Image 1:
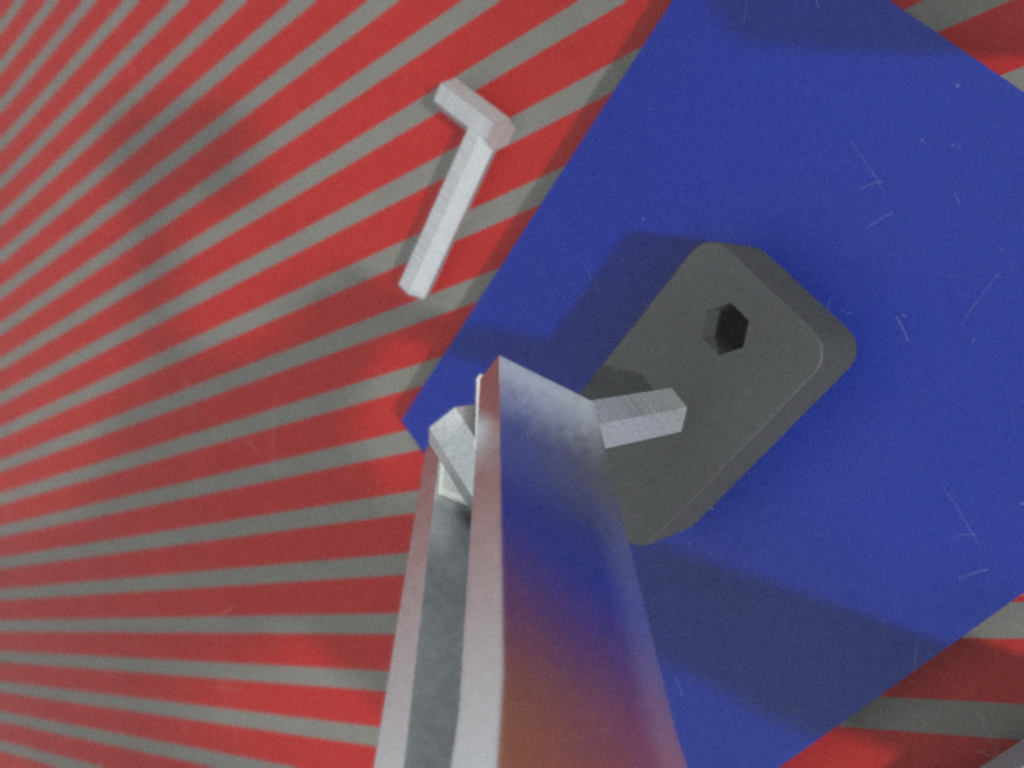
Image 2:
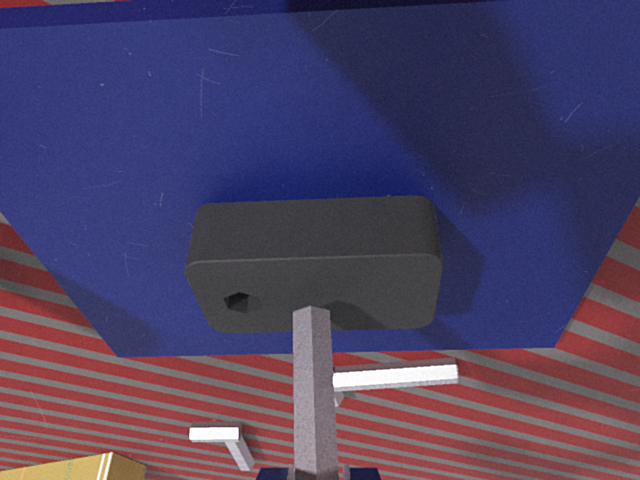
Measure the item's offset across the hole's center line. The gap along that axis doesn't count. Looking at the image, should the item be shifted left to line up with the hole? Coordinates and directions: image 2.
Yes

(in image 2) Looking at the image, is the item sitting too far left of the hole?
No

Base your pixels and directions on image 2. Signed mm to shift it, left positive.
15.8 mm

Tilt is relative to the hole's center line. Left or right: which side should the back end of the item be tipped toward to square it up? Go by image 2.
Left

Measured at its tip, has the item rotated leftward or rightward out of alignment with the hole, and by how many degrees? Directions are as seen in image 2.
Leftward, 3.1°

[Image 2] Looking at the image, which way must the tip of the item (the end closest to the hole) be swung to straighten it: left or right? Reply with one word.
right

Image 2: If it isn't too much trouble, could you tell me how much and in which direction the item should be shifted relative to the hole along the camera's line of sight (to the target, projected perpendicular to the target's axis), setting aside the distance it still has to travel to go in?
6.9 mm away from the camera

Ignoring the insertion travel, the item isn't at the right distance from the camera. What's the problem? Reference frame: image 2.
It's too close to the camera.

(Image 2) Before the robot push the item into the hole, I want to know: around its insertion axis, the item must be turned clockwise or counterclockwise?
Counterclockwise

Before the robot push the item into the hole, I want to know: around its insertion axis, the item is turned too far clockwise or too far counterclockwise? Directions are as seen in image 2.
Too far clockwise
